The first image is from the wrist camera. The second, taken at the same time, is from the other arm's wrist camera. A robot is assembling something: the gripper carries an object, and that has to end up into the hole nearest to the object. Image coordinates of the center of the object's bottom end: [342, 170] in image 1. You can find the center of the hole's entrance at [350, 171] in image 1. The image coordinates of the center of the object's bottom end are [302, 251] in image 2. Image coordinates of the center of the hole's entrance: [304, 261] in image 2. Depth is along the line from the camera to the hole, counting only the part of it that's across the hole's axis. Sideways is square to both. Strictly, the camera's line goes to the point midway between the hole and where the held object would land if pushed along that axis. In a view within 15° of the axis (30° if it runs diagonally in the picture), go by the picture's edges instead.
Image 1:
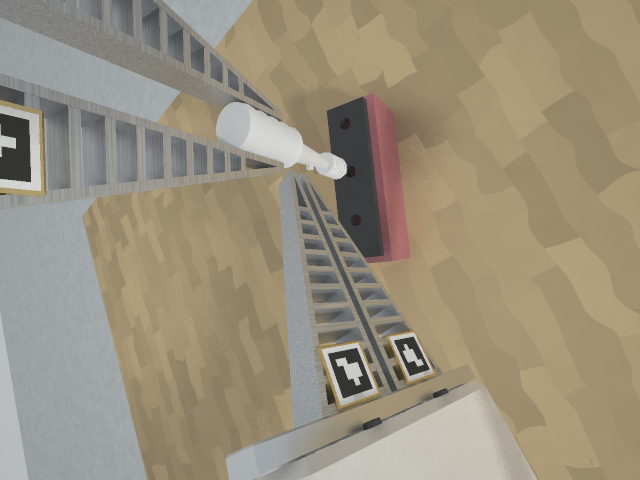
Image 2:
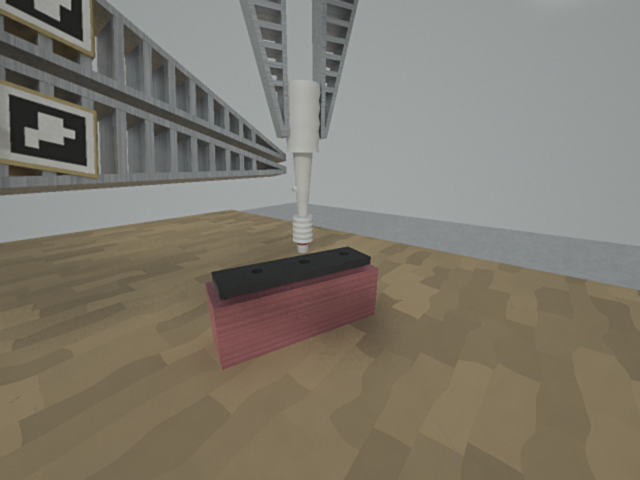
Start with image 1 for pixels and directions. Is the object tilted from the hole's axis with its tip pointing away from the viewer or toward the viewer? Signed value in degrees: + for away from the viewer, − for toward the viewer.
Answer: 3
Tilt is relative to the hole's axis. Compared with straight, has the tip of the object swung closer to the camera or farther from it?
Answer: farther
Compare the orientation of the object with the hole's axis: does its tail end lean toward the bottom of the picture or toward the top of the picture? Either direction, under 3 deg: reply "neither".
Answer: neither
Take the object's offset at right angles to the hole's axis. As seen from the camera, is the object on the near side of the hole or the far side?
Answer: far
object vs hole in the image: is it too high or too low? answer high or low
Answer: low
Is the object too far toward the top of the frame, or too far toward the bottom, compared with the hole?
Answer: Too far toward the bottom
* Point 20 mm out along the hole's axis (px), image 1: [333, 165]
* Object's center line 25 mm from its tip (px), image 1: [321, 162]
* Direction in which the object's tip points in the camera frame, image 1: [0.49, -0.02, 0.87]
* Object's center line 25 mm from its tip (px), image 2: [302, 211]
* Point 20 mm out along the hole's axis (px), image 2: [303, 230]
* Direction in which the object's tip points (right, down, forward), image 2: [-0.02, 0.94, 0.35]
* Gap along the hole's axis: 6 mm
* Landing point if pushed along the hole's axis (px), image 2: [303, 260]
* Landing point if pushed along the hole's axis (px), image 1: [347, 172]
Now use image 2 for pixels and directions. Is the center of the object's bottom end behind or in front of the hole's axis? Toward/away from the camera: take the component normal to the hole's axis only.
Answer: Behind
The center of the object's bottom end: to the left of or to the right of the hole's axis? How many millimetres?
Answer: 1 mm left
